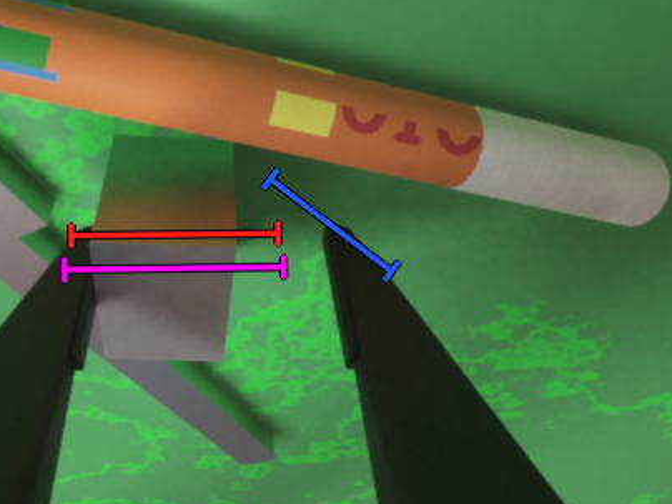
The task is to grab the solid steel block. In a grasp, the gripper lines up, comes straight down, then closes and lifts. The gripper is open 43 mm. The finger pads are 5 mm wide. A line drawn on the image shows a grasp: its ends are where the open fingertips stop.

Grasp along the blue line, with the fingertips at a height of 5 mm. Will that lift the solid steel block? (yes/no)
no
